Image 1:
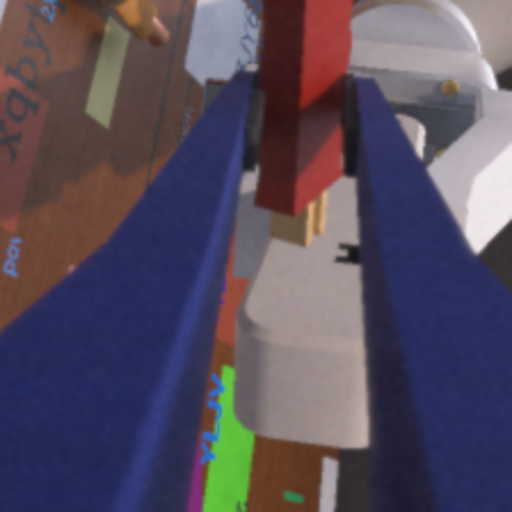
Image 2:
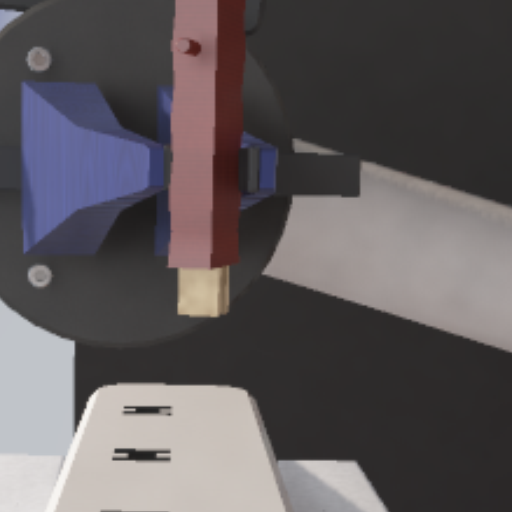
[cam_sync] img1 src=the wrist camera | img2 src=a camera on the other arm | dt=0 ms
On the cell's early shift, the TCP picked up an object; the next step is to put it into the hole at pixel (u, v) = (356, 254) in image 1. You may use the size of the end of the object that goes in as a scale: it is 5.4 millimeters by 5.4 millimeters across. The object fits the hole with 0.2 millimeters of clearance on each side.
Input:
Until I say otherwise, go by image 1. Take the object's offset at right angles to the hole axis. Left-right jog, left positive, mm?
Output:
-8.5 mm
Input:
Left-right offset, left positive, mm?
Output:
8.5 mm
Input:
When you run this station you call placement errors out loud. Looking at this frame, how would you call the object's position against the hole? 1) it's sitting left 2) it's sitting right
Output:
1
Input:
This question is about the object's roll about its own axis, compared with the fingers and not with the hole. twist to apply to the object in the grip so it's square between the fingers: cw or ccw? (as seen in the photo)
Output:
ccw
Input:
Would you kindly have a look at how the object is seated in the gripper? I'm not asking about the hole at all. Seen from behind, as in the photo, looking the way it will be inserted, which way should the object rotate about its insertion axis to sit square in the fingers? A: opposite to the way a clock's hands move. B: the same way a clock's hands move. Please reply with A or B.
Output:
A
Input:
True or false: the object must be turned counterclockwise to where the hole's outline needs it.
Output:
True
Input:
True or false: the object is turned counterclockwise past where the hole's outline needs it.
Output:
False
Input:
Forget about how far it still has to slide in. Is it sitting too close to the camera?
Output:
Yes
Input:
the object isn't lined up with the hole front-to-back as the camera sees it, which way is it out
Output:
forward, toward the camera
